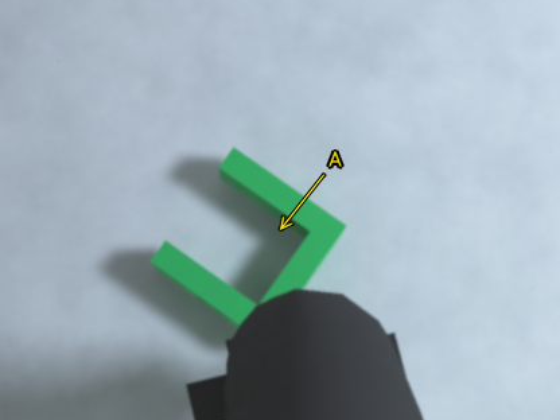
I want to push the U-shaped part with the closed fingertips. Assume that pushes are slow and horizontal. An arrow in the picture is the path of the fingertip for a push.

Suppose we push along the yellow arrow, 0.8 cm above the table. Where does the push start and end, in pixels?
From (323, 174) to (281, 228)

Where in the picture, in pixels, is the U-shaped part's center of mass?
(259, 255)

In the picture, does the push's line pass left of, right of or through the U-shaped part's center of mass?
Through it

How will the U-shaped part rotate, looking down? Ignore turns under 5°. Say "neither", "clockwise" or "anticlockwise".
neither
